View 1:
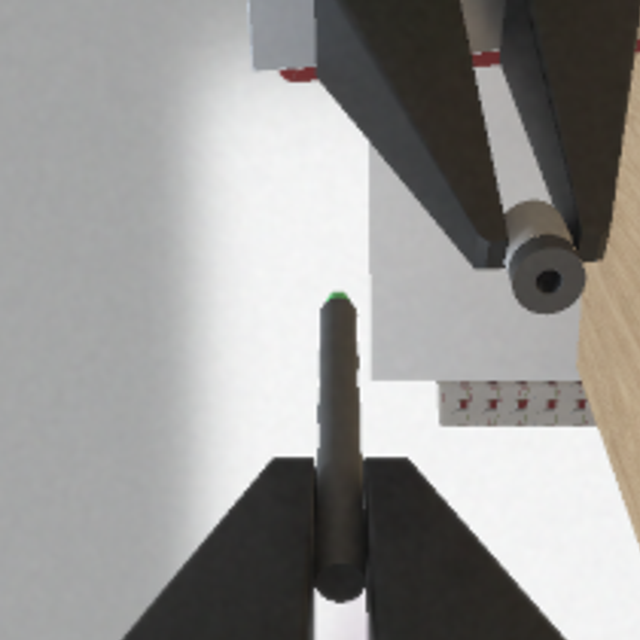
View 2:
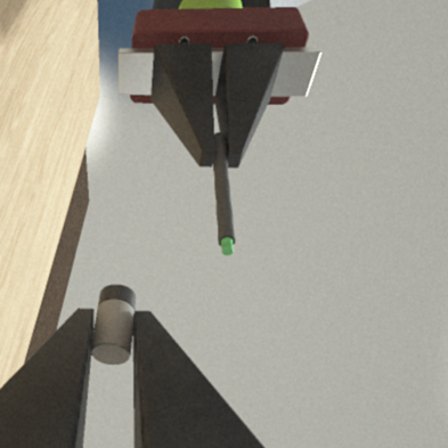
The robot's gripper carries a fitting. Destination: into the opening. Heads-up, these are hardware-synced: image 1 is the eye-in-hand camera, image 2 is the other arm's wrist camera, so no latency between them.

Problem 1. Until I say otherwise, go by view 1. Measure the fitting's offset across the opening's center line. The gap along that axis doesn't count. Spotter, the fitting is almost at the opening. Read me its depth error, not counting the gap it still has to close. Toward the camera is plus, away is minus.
+14 mm

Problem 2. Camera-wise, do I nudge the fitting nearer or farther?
farther

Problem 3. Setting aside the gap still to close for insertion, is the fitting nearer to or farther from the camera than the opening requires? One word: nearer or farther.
nearer

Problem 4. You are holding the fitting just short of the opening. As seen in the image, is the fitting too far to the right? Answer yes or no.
No
